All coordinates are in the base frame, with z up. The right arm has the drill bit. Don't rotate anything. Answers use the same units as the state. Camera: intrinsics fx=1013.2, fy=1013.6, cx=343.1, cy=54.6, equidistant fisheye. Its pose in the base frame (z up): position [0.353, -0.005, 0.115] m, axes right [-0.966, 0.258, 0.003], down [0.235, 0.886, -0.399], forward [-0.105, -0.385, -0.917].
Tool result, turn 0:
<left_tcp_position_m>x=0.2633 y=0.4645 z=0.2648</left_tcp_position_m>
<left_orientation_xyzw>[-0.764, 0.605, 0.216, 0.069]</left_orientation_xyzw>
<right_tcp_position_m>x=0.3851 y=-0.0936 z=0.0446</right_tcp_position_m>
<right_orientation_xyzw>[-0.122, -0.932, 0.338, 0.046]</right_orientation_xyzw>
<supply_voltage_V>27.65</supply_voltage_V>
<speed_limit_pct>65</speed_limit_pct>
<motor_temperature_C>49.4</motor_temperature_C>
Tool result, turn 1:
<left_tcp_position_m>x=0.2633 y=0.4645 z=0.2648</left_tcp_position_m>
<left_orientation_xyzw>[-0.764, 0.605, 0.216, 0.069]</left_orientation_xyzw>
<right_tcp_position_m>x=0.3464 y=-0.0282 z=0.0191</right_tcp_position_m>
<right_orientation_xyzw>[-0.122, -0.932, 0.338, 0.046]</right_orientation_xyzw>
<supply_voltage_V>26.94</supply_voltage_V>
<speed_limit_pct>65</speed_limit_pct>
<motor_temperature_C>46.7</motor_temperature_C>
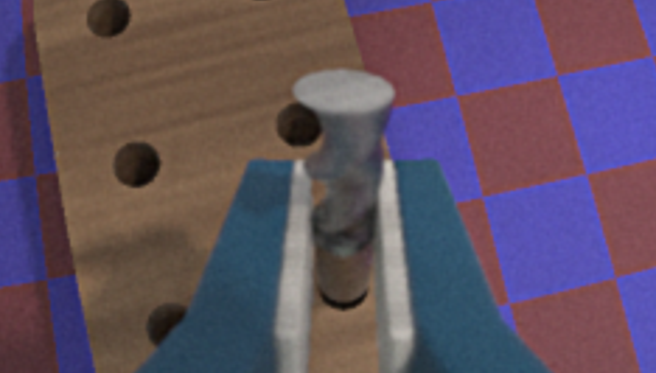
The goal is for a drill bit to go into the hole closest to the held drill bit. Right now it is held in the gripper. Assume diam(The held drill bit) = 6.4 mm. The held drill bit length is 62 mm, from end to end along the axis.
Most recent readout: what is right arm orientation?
[-0.122, -0.932, 0.338, 0.046]
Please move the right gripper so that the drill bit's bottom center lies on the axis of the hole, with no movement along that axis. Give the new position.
x=0.3464 y=-0.0282 z=0.0191
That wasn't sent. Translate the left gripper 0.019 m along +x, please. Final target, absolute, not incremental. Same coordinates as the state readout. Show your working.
Now at x=0.2633 y=0.4645 z=0.2648
Move by x=0.0190 y=0.0000 z=0.0000
x: 0.2633 + 0.0190 = 0.2823
y: 0.4645 + 0.0000 = 0.4645
z: 0.2648 + 0.0000 = 0.2648
=> x=0.2823 y=0.4645 z=0.2648
